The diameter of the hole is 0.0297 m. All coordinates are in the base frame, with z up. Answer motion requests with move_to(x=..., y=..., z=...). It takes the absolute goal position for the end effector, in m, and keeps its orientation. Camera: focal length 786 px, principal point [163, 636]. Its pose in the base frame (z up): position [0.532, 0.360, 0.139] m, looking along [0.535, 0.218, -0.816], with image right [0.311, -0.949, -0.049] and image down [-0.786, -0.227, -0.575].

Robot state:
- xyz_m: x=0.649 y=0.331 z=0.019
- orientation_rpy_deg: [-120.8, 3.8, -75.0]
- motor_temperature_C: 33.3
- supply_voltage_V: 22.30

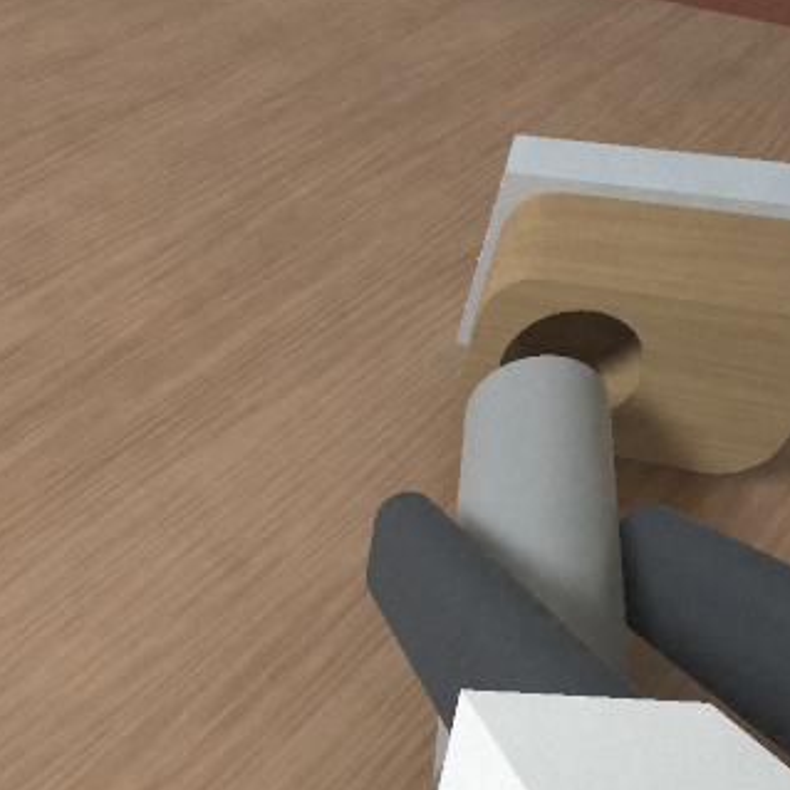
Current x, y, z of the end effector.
x=0.649 y=0.331 z=0.019

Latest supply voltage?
22.30 V

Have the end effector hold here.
move_to(x=0.649, y=0.331, z=0.019)

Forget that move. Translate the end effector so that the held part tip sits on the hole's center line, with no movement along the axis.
move_to(x=0.649, y=0.326, z=0.023)
